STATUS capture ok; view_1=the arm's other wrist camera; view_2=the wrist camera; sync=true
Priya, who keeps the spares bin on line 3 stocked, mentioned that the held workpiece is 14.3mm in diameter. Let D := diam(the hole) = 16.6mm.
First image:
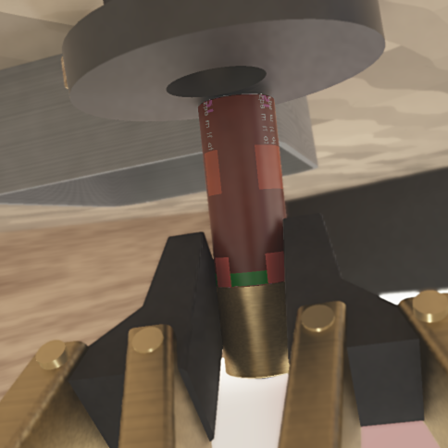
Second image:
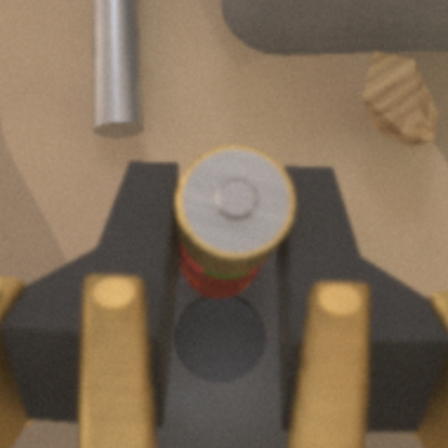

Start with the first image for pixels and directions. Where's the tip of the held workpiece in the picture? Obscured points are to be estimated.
[235, 102]
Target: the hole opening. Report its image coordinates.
[216, 82]
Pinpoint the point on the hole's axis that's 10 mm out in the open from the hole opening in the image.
[226, 143]
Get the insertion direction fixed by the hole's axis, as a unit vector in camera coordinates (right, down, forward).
[-0.17, -0.99, 0.01]
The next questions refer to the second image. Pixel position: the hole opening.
[220, 337]
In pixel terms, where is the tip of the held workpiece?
[218, 260]
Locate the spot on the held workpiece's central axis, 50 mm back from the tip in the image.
[236, 200]
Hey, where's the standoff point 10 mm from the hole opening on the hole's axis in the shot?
[218, 334]
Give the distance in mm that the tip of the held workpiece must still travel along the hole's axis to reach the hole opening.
0.6 mm
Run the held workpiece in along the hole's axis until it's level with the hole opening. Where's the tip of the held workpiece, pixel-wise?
[218, 260]
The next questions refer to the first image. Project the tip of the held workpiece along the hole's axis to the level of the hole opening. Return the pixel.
[235, 99]
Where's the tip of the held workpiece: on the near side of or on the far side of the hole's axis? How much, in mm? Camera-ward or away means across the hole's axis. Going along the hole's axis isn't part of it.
far side, 13.8 mm
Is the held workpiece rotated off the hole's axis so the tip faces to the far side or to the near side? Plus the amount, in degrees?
near side, 0.3 deg
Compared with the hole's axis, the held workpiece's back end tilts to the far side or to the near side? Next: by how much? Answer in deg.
far side, 0.3 deg
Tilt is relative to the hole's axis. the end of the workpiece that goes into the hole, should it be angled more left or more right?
left
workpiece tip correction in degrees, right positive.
-3.7
